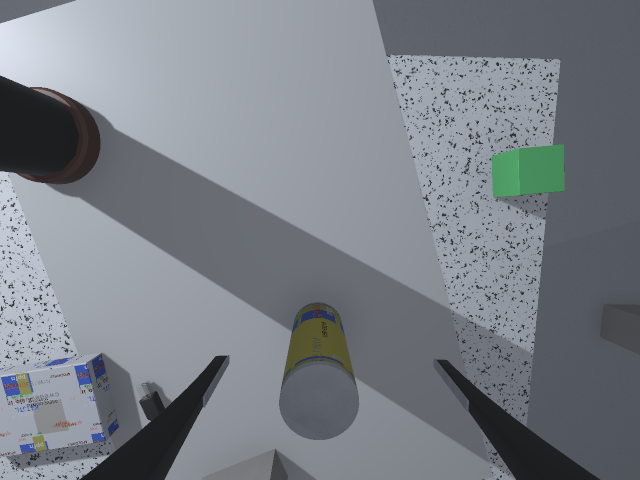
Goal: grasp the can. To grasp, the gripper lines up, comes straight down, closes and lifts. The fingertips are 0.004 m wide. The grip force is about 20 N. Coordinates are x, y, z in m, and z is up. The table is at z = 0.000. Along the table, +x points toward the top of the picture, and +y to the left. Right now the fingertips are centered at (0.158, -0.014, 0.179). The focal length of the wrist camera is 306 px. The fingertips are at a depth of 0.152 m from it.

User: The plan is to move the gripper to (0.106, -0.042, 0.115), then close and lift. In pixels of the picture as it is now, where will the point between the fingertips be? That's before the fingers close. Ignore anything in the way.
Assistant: (365, 385)

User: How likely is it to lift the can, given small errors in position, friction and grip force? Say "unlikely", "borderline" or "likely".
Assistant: unlikely

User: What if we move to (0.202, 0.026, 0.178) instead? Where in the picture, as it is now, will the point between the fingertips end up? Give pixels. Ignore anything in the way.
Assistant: (248, 272)

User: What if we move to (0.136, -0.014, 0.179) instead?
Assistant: (331, 402)

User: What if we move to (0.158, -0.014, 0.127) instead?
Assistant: (327, 321)

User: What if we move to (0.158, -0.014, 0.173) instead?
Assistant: (331, 354)
